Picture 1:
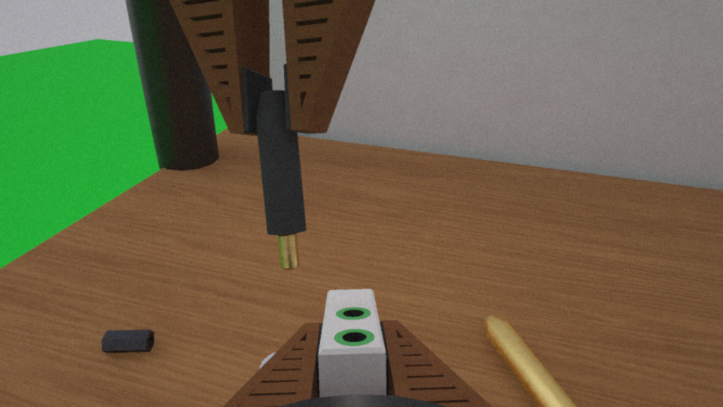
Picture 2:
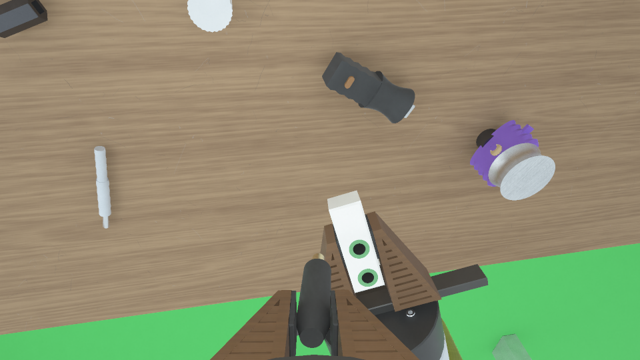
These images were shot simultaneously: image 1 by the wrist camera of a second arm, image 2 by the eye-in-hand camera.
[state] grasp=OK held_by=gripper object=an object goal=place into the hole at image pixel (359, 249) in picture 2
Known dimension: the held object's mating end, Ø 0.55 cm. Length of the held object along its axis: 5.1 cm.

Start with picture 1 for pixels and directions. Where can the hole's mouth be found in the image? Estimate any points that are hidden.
(353, 313)
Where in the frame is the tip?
(290, 268)
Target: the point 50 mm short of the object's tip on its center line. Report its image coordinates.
(274, 96)
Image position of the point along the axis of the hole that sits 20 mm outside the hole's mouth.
(351, 242)
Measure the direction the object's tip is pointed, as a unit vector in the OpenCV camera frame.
[0.08, 0.99, 0.08]
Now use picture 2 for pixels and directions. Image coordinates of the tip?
(318, 257)
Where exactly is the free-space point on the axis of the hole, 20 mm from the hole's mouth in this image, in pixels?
(365, 271)
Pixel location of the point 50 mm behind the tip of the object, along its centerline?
(311, 335)
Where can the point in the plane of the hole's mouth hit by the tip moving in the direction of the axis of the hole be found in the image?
(318, 246)
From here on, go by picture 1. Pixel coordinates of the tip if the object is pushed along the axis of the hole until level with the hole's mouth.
(292, 306)
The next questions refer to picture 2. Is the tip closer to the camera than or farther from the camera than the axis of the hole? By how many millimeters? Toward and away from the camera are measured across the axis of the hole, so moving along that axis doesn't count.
Closer, 5 mm
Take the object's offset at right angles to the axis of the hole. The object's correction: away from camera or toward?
Away from the camera.
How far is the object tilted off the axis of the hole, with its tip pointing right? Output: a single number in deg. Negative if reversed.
+3
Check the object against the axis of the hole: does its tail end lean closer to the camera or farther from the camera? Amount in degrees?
Closer, 1°
